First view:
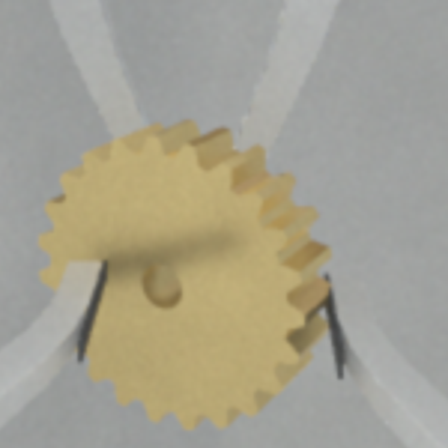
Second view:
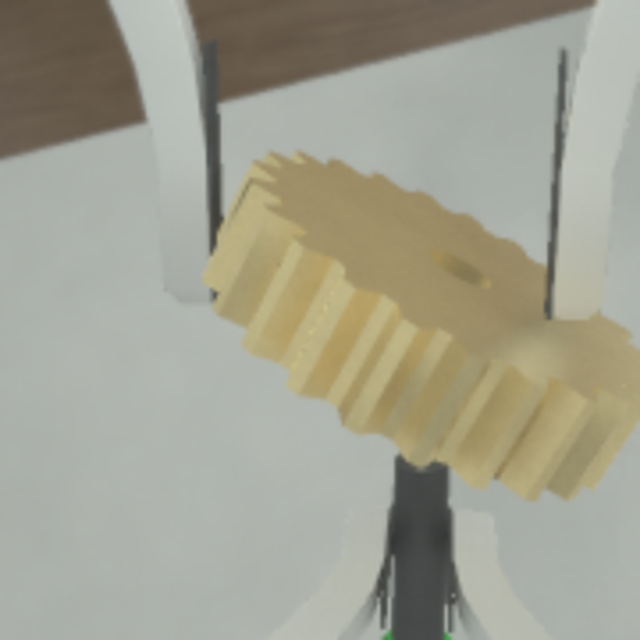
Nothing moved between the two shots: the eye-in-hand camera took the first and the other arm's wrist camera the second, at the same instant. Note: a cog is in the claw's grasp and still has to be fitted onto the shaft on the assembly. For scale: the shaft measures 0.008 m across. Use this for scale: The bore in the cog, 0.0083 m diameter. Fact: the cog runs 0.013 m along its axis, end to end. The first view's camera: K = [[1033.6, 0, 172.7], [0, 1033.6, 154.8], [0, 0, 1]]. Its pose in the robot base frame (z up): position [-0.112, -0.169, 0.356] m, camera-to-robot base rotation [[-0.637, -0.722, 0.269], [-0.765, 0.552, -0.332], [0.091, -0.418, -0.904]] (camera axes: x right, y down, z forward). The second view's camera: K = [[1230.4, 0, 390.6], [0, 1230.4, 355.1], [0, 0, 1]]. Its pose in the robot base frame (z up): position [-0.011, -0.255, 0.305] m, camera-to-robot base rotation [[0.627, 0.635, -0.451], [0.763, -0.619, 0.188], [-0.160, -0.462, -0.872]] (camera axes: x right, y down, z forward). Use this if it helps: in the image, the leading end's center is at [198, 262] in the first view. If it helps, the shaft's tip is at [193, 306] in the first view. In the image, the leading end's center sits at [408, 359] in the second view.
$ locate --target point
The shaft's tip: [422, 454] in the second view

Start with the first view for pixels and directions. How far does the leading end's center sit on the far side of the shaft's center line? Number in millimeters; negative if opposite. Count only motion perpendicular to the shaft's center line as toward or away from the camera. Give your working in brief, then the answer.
The first view: leading end at [198, 262], shaft at [193, 306]
The second view: leading end at [408, 359], shaft at [422, 454]
Let g be the gap along the axis, d the offset away from the first view's camera, and s the offset to the right in the first view
s ≈ 0.1 mm
In the first view it looks -8.2 mm out along the axis: 0.43 g + 0.9 d = -8.2
In the second view it looks 11.5 mm out along the axis: 0.91 g + 0.42 d + 0.04 s = 11.5
Solving: g = 21.6 mm, d = -19.4 mm
Answer: -19.4

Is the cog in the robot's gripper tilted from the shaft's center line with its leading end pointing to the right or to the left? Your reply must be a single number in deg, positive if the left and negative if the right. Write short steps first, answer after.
Leading end at [198, 262]
10 mm back along its center line: [170, 280]
If it were straight, that would be at [195, 284]
The difference has a component of 25.4 px to the left
At about 5.62 px/mm, that's 25.4 / 5.62 = 4.5 mm
Its rear end leans asin(4.5 / 10) = 27° that way, so its leading end points to the right
Answer: -27

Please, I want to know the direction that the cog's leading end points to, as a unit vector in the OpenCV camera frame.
[0.50, -0.24, 0.83]

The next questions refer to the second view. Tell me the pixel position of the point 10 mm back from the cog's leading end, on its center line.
[447, 290]

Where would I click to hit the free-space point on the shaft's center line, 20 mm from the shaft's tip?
[425, 321]

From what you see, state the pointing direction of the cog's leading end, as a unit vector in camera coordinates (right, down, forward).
[-0.46, 0.82, 0.34]

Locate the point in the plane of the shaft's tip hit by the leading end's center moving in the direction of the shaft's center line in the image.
[404, 517]

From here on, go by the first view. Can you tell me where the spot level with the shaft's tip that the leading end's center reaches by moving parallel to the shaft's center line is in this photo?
[202, 221]

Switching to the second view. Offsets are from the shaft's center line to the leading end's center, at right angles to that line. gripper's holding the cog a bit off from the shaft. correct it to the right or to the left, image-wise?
to the right
